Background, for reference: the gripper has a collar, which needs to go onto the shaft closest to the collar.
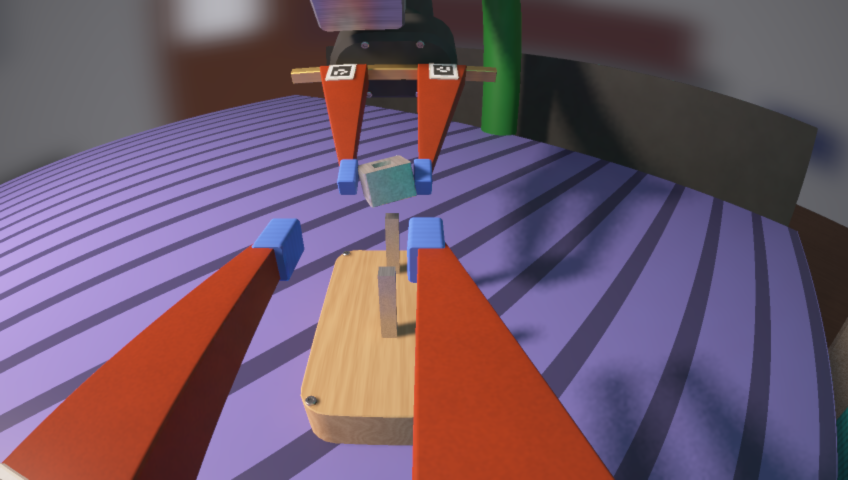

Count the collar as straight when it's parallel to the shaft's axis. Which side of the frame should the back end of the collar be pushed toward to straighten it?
Right

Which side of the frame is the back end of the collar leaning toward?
Left

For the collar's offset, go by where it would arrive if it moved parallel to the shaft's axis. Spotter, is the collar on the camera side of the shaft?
Yes

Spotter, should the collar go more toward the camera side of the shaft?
No

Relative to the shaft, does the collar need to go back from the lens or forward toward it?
Back from the lens, 8.0 mm.

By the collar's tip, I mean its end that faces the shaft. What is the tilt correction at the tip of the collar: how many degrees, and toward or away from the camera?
6° away from the camera

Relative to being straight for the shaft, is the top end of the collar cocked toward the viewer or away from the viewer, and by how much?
Away from the viewer, 6°

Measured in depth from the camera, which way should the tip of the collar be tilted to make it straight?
Away from the camera

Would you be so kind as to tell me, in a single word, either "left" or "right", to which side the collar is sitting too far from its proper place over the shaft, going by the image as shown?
left

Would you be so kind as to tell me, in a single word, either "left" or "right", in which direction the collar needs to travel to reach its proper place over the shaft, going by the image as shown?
right
